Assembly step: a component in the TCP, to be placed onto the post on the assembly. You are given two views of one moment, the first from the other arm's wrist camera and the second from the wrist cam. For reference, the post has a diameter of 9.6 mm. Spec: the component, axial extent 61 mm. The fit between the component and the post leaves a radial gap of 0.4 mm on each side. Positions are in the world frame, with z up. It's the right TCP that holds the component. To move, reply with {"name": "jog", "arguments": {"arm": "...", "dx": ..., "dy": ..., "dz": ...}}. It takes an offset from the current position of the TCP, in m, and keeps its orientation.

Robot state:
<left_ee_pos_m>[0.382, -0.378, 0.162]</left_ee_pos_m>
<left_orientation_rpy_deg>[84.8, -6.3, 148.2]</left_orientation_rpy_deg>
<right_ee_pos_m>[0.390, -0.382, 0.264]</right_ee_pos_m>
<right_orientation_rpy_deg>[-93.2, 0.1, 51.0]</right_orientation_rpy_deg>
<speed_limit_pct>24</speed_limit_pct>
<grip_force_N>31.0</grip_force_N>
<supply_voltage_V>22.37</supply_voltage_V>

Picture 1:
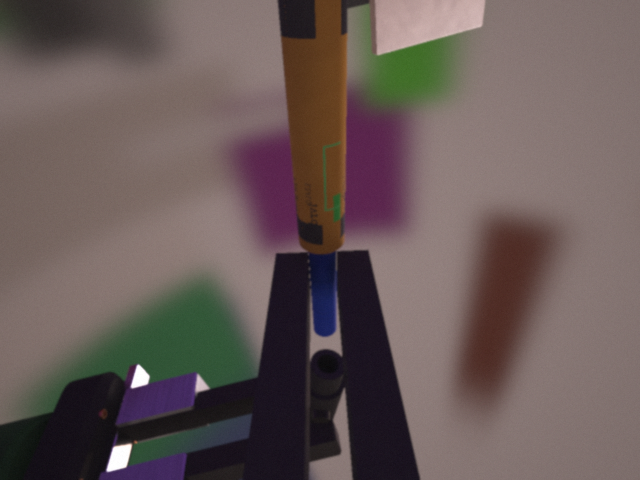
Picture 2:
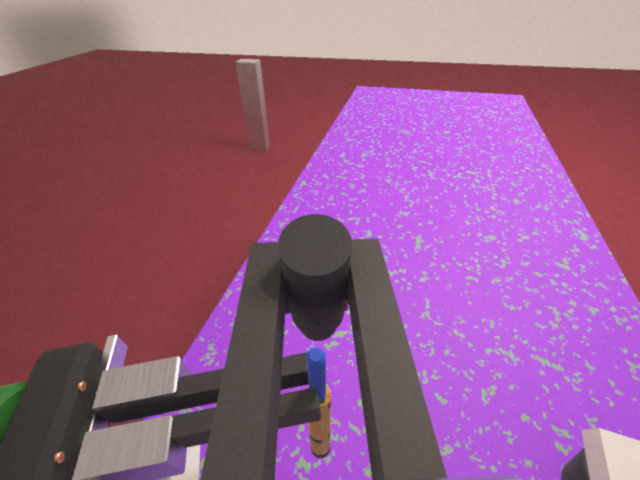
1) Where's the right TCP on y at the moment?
-0.382
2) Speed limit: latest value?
24%
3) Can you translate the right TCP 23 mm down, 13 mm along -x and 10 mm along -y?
{"name": "jog", "arguments": {"arm": "right", "dx": -0.013, "dy": -0.010, "dz": -0.023}}
